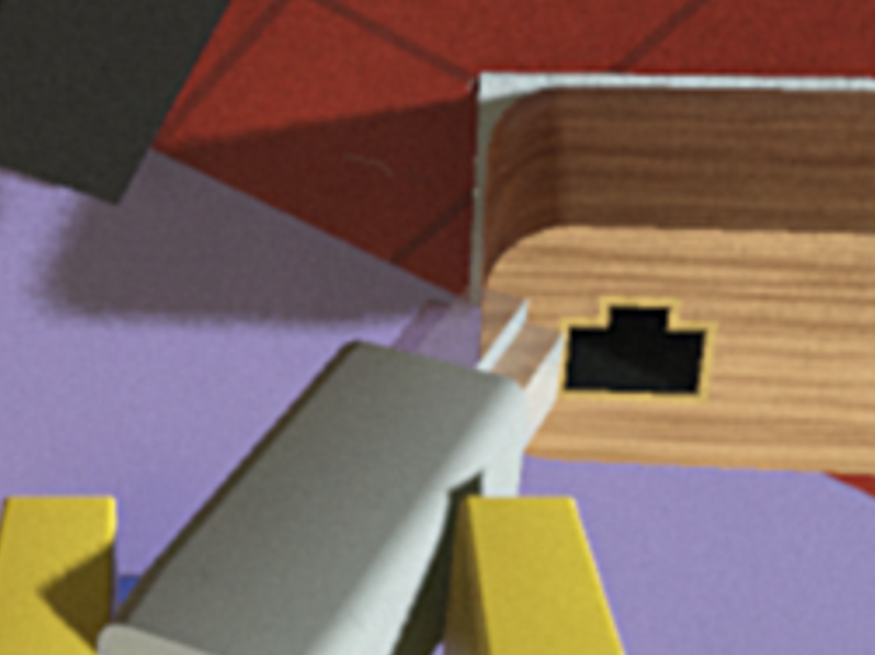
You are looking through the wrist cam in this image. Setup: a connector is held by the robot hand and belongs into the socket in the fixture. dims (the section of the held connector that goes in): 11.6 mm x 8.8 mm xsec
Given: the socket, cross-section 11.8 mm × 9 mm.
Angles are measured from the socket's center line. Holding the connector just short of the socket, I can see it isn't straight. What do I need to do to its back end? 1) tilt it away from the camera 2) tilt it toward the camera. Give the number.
1

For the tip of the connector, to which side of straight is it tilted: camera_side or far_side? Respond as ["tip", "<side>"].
["tip", "far_side"]

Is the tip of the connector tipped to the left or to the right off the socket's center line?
right

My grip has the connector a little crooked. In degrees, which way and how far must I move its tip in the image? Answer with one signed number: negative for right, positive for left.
19°

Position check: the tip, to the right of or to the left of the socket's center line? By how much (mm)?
11.7 mm left

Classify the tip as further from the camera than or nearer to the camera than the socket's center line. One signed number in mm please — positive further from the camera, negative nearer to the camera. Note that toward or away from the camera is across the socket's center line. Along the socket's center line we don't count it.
-8.4

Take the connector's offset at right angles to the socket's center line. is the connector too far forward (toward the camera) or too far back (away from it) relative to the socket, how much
too far forward, 8.4 mm

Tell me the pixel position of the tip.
[492, 348]

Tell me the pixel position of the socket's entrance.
[633, 360]

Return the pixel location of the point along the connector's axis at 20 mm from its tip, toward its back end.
[403, 469]

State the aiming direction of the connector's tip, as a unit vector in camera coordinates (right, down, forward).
[0.46, -0.50, 0.74]

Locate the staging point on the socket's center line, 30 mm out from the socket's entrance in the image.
[655, 567]

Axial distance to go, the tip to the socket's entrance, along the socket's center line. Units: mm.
10.7 mm

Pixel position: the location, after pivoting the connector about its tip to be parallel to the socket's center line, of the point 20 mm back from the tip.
[490, 487]

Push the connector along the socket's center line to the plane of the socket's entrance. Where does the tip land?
[493, 285]
